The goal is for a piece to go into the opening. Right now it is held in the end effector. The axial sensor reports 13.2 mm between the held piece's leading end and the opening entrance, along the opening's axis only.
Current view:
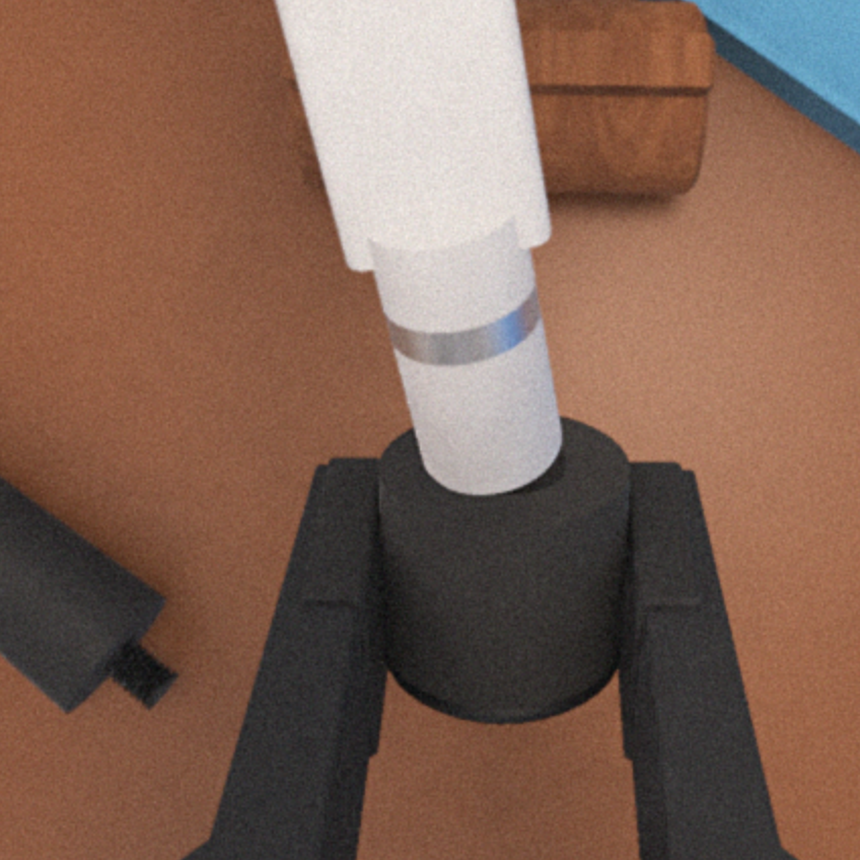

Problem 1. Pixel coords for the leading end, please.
[493, 449]
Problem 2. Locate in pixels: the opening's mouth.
[504, 463]
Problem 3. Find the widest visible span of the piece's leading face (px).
134
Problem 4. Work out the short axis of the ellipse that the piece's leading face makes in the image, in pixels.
84
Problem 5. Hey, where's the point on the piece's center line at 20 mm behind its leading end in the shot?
[449, 247]
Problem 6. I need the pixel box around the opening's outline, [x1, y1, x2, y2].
[441, 434, 567, 494]
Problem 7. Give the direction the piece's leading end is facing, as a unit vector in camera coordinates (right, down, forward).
[0.15, 0.81, 0.56]
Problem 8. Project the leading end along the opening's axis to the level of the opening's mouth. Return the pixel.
[492, 581]
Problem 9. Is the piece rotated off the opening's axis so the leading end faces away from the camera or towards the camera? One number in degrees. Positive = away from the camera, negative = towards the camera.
12
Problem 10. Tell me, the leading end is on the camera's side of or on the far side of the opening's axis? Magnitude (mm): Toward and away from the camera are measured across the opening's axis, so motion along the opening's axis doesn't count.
22.2 mm to the camera's side
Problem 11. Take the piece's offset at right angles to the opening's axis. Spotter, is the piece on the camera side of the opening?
Yes
